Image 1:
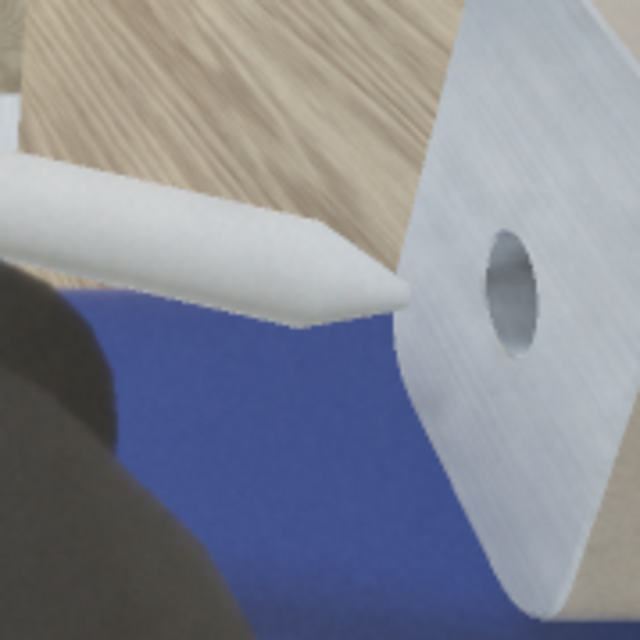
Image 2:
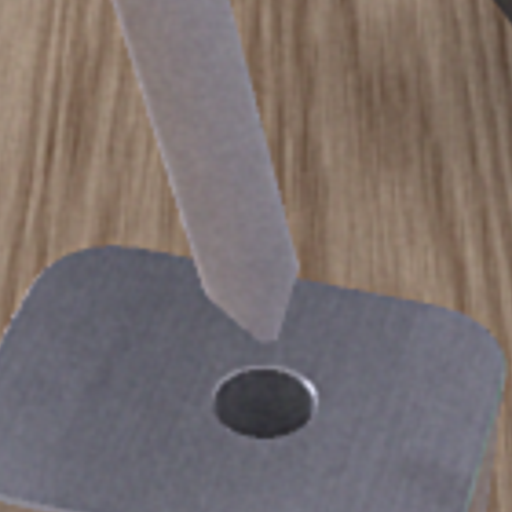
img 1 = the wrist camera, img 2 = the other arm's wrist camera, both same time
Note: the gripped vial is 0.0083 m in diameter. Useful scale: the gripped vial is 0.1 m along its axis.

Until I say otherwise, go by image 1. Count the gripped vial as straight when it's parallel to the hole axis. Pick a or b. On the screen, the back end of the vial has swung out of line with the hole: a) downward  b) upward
b
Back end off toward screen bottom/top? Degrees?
Toward screen top, 13°
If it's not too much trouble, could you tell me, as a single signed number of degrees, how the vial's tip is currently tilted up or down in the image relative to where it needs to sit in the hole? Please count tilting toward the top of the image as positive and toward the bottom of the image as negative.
-13°
